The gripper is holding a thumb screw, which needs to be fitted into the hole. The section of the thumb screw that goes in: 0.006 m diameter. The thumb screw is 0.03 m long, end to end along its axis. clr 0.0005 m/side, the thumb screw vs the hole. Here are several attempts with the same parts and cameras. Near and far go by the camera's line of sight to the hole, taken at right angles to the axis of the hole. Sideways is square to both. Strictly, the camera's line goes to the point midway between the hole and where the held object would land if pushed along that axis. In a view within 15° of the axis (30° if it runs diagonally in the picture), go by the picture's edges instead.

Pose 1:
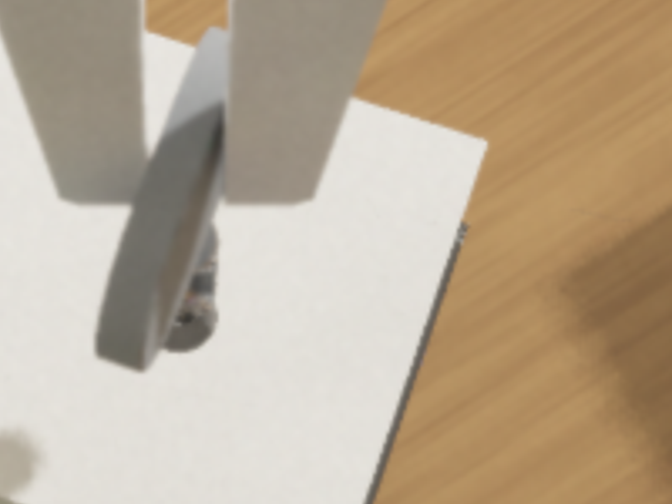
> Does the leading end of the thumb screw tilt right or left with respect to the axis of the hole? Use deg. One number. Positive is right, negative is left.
0.0
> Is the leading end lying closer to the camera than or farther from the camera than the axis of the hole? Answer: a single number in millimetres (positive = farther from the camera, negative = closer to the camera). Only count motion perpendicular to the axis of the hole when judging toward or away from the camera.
-2.2
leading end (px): [180, 290]

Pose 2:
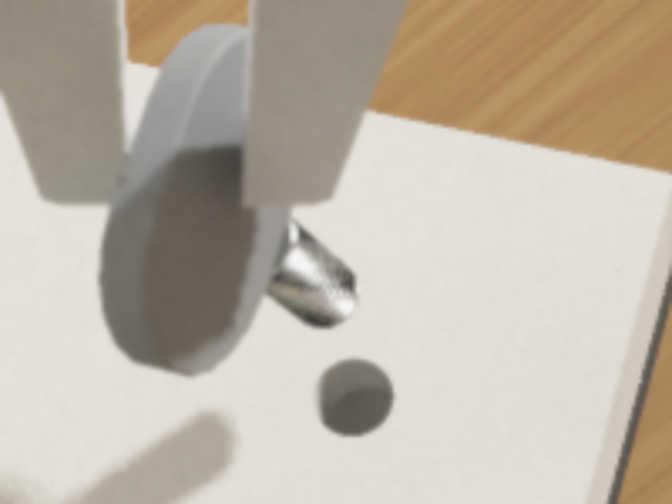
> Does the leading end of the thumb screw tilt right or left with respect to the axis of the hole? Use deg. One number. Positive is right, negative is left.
12.8
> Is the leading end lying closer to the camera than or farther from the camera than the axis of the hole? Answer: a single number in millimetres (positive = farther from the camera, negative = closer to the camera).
5.4
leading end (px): [327, 296]

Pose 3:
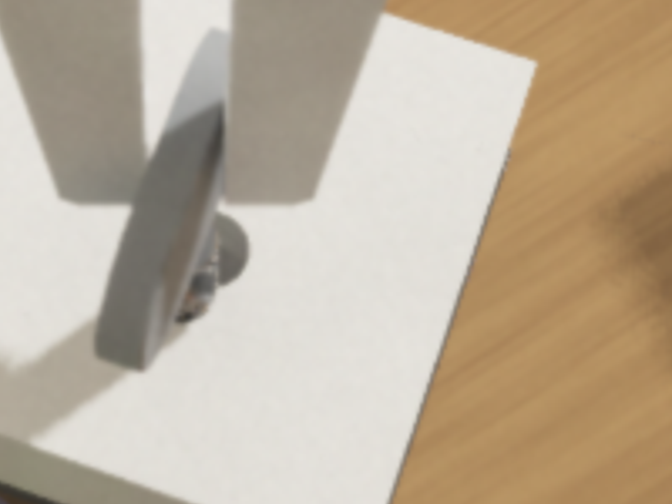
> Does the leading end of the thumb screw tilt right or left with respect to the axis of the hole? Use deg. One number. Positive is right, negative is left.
-0.2
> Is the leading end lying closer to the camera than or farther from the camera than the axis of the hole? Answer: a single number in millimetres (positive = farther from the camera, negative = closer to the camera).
-4.1
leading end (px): [180, 290]

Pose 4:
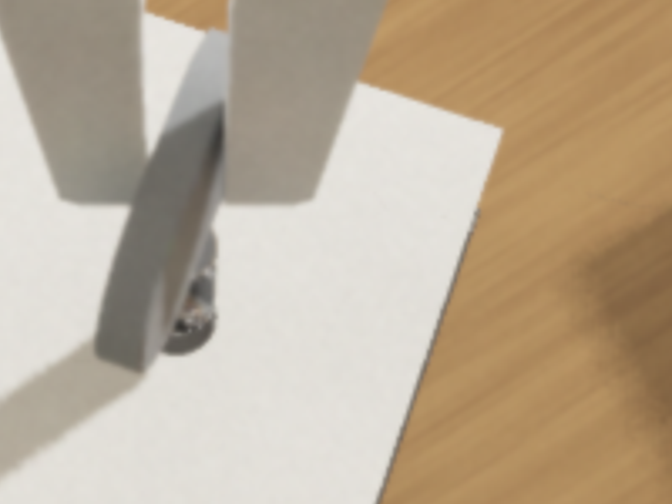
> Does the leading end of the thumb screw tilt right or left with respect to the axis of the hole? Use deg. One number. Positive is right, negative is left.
-0.4
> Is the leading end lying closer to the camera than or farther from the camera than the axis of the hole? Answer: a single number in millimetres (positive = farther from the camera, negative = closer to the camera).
0.0
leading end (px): [179, 301]

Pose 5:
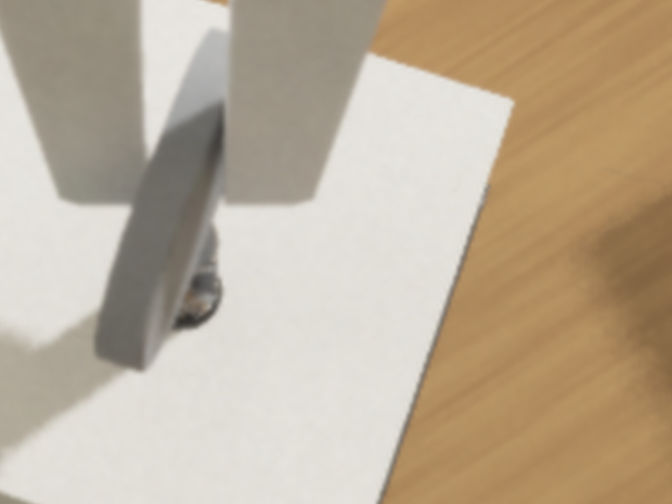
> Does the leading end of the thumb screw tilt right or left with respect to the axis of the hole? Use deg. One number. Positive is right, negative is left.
0.0
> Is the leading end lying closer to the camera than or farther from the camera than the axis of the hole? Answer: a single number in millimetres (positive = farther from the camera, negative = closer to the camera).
0.0
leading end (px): [180, 290]

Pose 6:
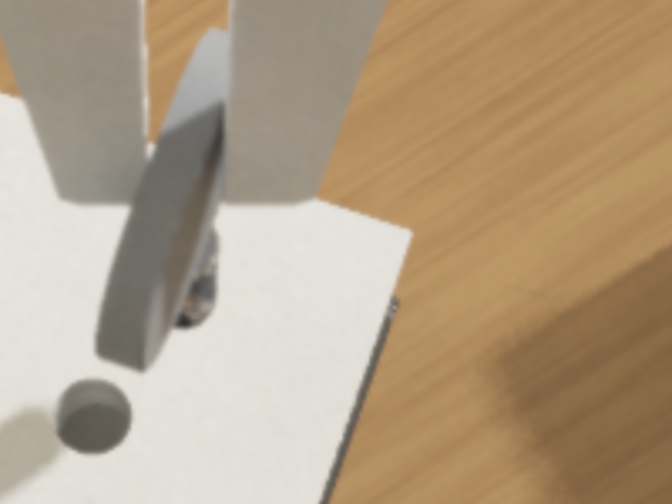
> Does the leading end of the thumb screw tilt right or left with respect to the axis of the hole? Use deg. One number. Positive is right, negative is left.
0.0
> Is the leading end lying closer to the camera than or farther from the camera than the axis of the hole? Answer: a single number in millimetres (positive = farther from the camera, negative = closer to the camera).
6.6
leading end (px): [181, 297]

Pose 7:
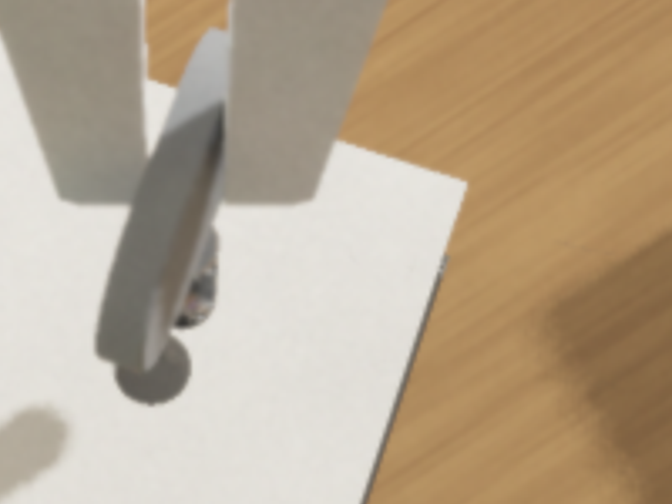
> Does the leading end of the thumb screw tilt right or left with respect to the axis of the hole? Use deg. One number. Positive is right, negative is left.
0.0
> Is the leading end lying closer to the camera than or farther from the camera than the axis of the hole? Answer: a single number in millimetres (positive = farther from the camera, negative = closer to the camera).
2.8
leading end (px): [181, 297]

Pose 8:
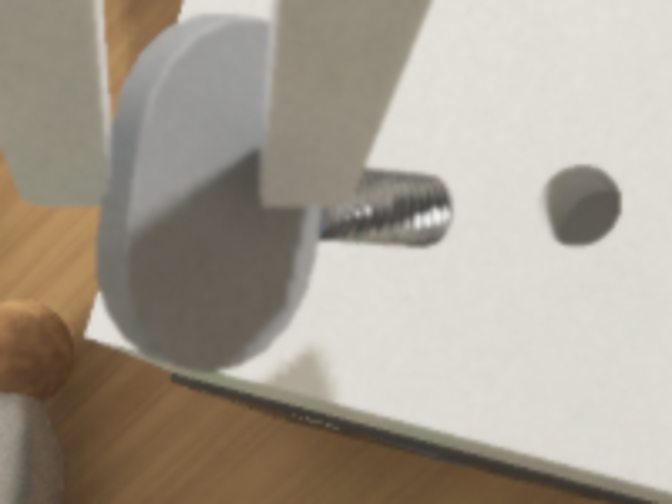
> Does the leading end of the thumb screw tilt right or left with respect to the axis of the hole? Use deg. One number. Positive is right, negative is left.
27.5
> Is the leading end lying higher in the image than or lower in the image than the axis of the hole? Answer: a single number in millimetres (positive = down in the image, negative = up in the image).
2.1
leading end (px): [428, 211]
